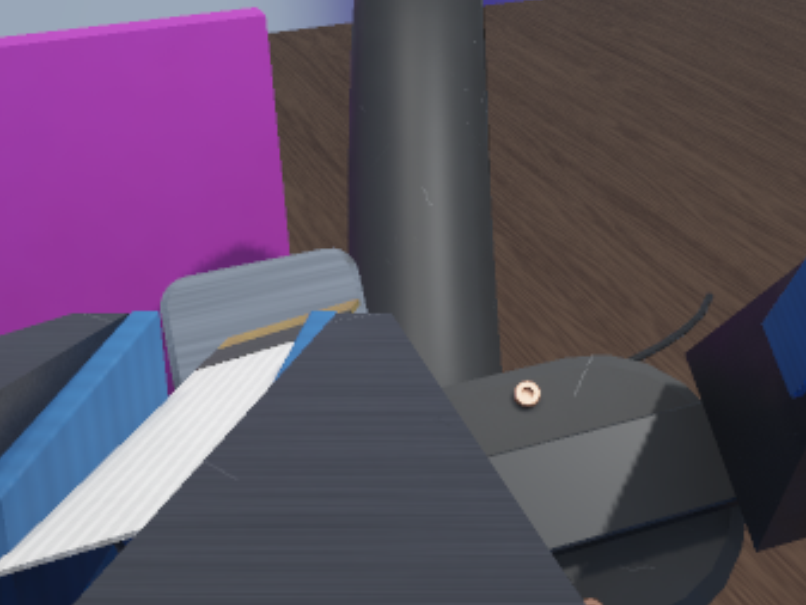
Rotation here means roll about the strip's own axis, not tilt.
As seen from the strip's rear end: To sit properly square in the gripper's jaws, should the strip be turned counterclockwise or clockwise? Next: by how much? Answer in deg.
clockwise, 17°
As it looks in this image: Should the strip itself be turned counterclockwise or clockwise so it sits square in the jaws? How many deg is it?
clockwise, 17°
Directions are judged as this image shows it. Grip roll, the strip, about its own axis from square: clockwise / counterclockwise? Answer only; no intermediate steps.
counterclockwise
